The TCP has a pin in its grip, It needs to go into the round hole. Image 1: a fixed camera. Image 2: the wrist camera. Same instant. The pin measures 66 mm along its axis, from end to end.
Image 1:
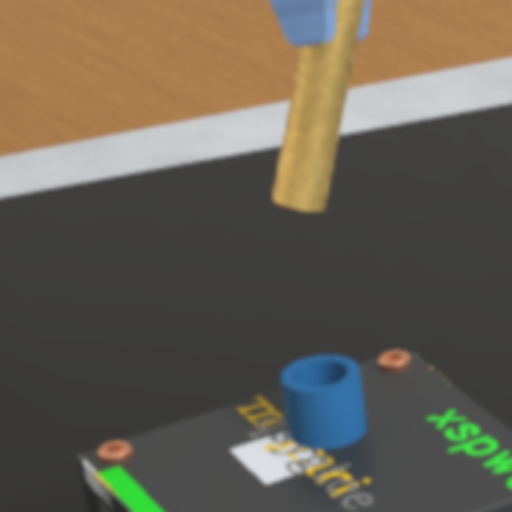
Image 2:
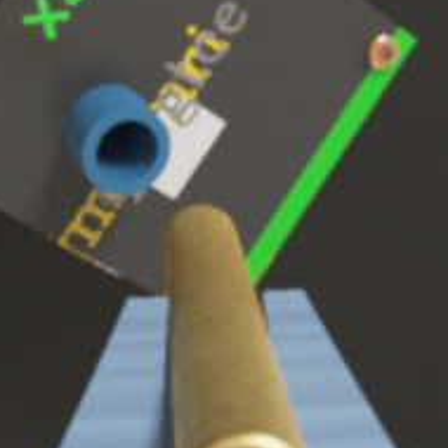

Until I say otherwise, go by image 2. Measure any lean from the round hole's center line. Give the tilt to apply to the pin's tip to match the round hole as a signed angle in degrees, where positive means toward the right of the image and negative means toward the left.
-16.8°
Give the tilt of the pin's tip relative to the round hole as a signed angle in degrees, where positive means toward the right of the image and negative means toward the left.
+16.8°
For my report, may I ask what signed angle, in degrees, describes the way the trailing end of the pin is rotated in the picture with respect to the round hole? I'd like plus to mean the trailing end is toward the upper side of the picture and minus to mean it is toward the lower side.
+10.8°
